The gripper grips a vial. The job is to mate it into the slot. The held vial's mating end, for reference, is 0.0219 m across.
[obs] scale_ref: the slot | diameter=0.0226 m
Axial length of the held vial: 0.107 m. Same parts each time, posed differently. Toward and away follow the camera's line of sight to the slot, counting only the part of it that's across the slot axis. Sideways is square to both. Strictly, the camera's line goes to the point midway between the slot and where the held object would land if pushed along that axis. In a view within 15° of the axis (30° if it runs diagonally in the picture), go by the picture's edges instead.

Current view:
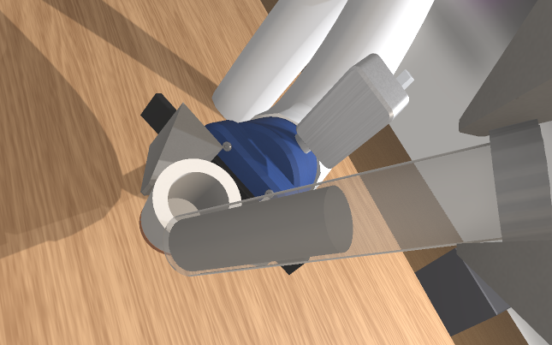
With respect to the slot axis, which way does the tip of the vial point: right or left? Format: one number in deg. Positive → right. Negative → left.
-31
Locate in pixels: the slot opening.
(199, 201)

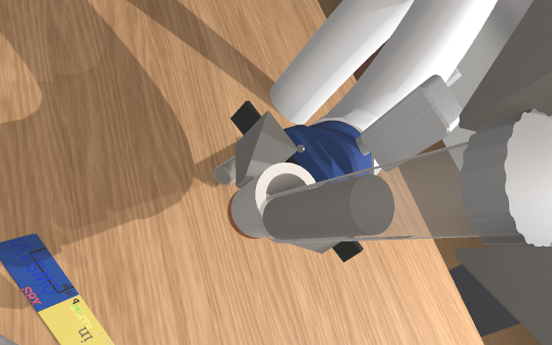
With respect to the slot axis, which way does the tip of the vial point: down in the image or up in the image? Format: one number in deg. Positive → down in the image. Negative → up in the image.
-5
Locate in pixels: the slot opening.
(289, 197)

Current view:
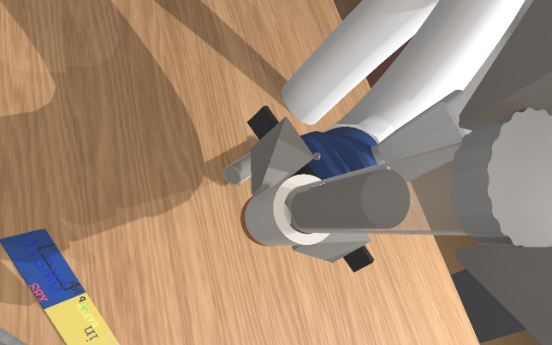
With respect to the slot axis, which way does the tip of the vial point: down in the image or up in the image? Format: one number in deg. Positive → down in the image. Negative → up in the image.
-3
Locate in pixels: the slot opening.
(306, 209)

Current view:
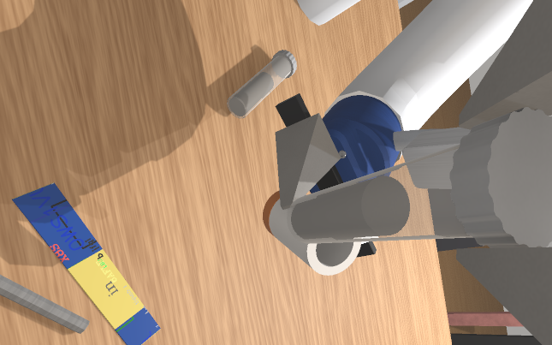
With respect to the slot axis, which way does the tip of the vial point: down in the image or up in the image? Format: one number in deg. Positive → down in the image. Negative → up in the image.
16
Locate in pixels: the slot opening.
(335, 246)

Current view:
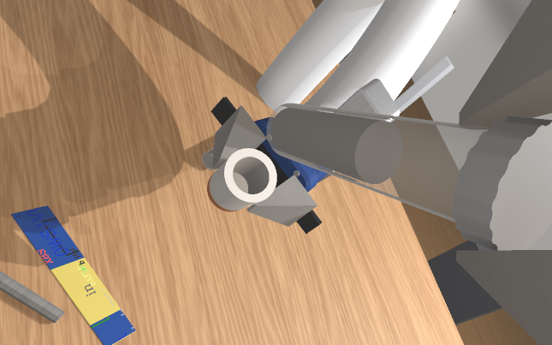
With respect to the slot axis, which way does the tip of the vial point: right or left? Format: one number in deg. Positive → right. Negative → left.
-7
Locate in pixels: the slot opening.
(251, 175)

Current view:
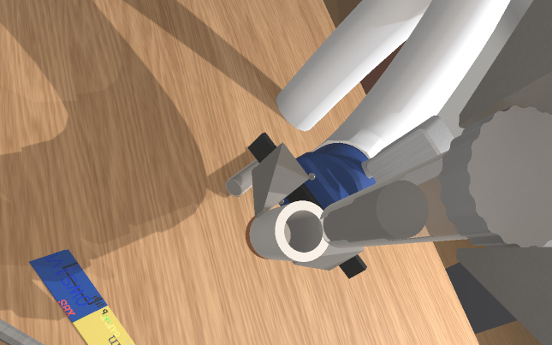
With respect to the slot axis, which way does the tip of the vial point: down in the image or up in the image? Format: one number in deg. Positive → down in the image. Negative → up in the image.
2
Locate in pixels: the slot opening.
(304, 231)
